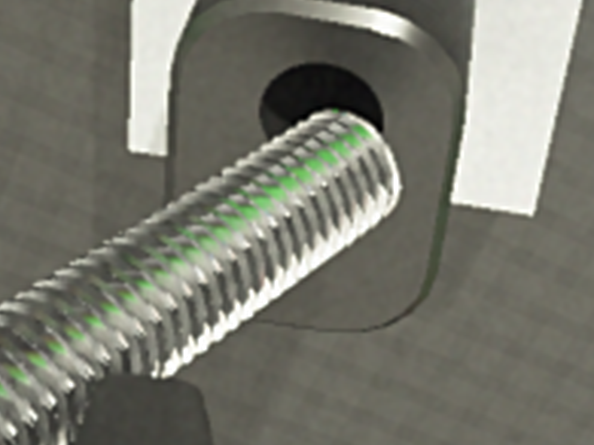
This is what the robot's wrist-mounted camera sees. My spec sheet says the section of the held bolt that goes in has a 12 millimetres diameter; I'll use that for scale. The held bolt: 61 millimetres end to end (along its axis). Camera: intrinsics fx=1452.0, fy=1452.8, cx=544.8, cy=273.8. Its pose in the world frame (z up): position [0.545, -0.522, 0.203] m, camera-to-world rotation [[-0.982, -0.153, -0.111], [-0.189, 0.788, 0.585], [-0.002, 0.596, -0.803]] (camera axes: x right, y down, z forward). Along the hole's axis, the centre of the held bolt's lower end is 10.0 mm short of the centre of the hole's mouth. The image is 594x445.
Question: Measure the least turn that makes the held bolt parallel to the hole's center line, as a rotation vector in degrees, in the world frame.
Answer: [0, -29, 0]
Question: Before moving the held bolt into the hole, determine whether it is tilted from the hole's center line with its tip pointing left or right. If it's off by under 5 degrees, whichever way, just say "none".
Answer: Right
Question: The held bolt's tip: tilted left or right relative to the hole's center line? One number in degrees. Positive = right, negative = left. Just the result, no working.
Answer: 29
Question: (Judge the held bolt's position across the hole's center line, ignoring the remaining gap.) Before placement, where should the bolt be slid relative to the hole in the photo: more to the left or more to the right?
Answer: It should be slid more to the left.
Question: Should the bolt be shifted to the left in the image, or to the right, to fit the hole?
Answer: It should be shifted to the left.
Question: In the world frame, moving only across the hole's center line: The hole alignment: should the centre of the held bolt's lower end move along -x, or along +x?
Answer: +x
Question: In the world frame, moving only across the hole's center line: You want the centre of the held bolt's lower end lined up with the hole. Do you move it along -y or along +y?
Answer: +y
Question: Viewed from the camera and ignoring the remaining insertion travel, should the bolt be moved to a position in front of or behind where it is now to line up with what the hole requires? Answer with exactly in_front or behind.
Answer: behind
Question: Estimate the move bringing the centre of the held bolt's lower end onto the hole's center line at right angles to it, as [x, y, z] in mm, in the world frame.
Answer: [4.0, 1.4, 0.0]
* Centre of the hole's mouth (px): (321, 117)
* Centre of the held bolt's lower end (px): (352, 165)
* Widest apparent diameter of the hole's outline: 126 px
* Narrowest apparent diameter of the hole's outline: 106 px
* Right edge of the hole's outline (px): (382, 132)
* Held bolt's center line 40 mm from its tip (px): (44, 370)
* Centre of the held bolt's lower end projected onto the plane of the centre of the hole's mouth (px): (362, 112)
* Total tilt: 29 degrees
